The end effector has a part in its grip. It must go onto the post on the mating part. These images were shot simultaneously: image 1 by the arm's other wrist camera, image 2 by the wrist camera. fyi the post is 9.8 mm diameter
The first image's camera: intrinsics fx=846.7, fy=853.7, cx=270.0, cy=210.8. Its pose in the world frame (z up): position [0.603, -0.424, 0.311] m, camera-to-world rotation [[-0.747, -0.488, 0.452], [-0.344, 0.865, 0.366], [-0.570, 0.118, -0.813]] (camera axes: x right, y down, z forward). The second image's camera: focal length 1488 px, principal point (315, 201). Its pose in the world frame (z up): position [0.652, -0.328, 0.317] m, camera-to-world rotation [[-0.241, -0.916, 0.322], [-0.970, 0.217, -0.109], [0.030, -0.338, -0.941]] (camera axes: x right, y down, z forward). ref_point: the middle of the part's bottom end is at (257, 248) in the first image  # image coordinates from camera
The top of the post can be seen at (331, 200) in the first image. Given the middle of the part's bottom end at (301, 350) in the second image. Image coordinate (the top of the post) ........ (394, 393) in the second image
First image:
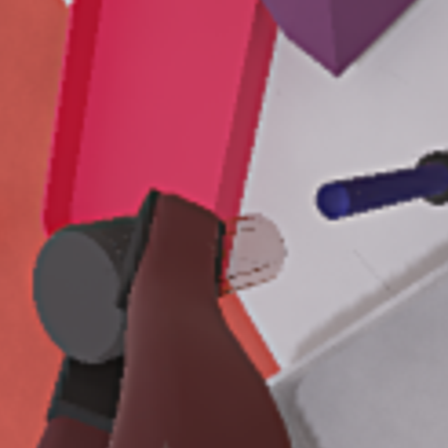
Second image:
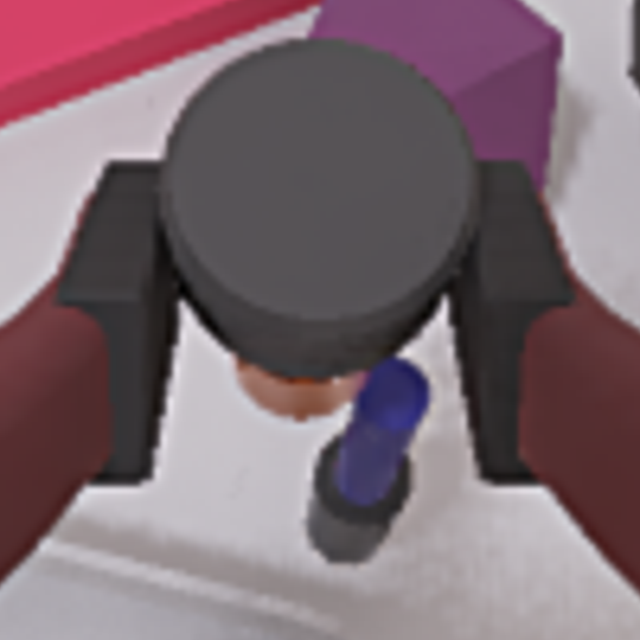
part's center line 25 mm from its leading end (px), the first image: (189, 266)
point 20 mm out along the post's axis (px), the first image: (287, 210)
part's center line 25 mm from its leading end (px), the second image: (307, 289)
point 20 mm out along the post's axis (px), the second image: (407, 355)
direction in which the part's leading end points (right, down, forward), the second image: [-0.04, 0.34, 0.94]
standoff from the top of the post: 21.2 mm
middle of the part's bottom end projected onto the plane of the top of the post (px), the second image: (297, 391)
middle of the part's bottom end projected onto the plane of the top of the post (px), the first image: (305, 235)
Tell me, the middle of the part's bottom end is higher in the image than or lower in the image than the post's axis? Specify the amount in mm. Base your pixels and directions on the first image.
7.0 mm lower
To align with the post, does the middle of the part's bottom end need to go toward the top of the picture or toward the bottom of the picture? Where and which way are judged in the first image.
up
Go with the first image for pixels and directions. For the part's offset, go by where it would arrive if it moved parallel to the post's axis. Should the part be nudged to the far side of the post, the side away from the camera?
No
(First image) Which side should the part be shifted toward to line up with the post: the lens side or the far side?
the lens side
